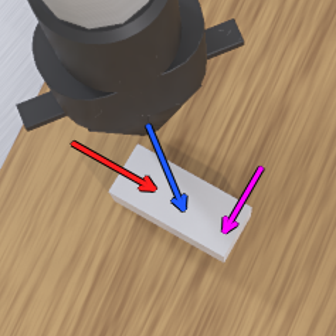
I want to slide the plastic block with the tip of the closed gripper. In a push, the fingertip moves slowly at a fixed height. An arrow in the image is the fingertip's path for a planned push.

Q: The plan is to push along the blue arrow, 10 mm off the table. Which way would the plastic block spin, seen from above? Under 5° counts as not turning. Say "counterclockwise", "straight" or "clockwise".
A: counterclockwise
